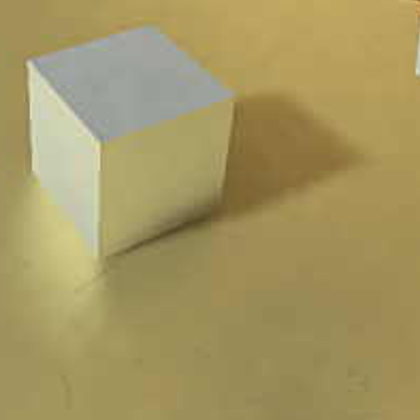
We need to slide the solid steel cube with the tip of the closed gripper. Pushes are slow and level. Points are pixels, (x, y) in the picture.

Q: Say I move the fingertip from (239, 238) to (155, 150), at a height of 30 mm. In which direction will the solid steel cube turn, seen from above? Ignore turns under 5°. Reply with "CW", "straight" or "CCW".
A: straight
